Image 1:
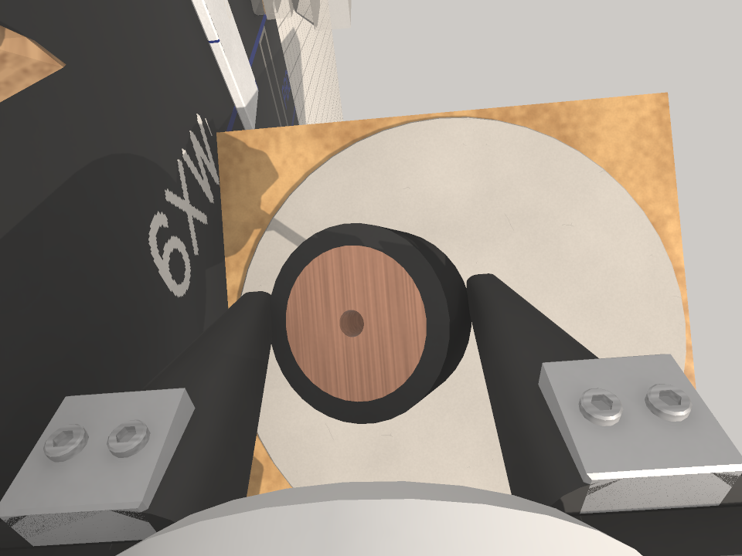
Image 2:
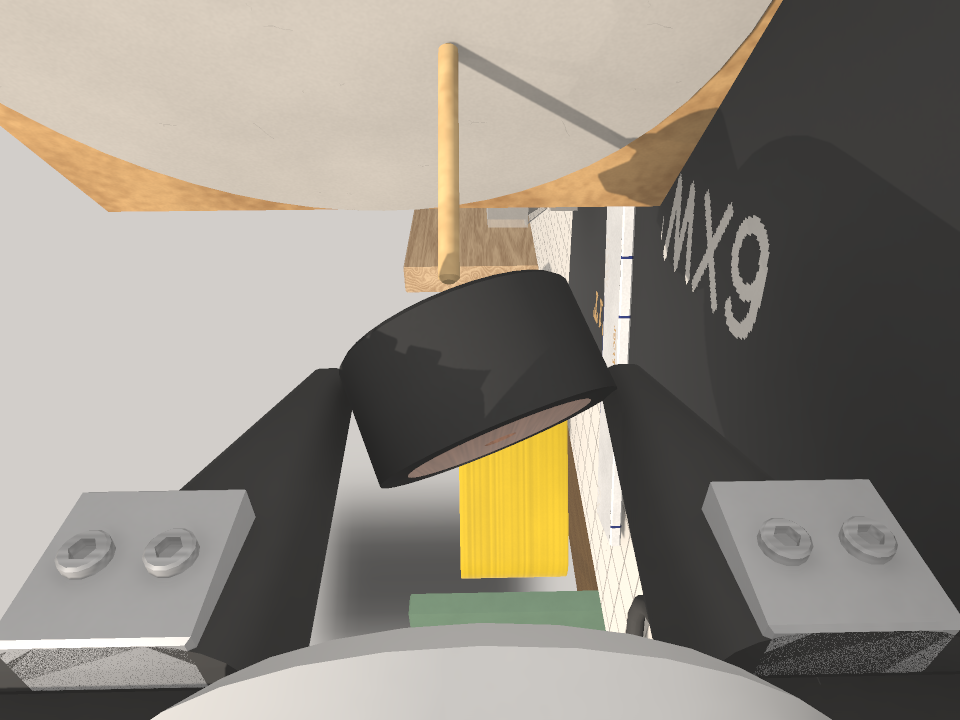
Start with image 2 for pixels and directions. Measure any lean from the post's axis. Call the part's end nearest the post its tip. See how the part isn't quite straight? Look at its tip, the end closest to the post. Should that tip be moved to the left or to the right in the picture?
Right

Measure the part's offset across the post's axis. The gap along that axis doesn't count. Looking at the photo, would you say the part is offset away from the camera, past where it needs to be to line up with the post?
No

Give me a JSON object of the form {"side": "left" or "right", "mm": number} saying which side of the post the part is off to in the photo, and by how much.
{"side": "right", "mm": 1.0}

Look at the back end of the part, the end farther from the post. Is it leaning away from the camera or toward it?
Toward it

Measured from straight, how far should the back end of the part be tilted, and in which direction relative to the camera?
2°, away from the camera
